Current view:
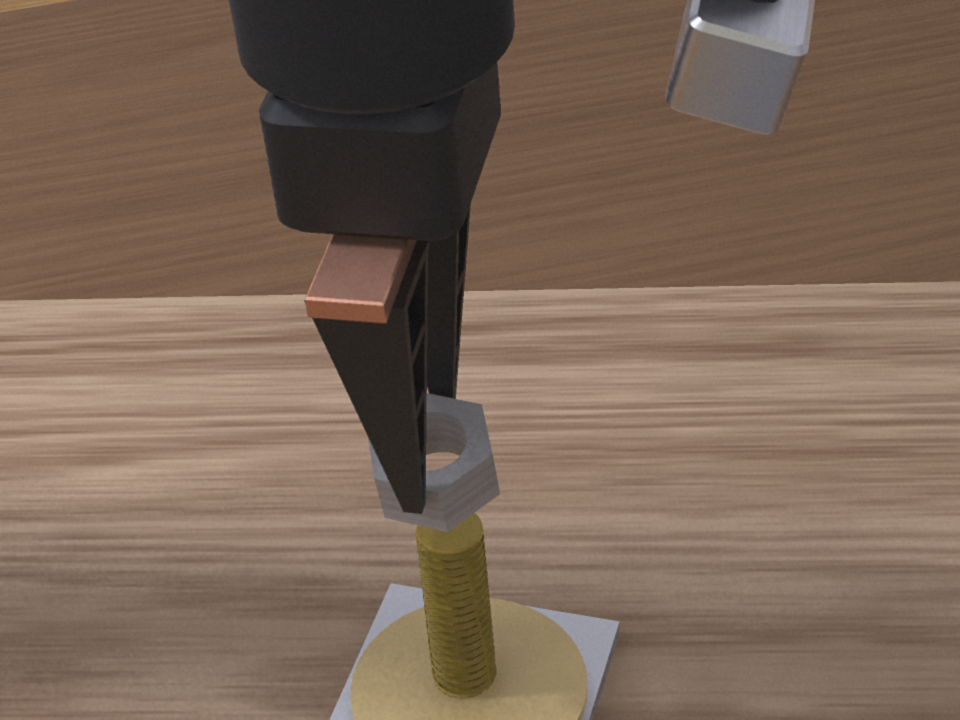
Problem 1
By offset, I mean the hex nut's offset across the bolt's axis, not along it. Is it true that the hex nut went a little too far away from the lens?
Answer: No

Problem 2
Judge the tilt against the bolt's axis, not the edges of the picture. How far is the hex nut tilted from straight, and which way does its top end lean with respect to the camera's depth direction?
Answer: 7 degrees, top end toward the camera

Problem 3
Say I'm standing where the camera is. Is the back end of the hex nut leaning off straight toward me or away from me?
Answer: Toward

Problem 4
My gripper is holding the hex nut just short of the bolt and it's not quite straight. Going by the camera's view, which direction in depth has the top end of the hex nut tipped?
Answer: Toward the camera

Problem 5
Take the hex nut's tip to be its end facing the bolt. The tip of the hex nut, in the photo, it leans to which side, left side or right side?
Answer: right

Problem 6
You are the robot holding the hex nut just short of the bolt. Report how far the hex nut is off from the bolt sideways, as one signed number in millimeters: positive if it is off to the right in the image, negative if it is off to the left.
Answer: -1.6 mm
